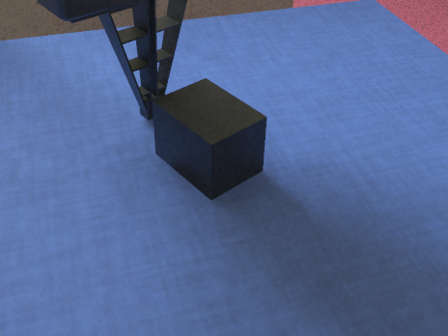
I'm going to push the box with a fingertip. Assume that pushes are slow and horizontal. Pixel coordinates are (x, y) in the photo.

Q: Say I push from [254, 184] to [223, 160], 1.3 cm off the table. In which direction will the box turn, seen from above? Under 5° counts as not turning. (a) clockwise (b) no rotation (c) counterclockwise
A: b

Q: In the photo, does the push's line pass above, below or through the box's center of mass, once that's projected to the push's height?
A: Through it

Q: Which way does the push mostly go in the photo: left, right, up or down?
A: left
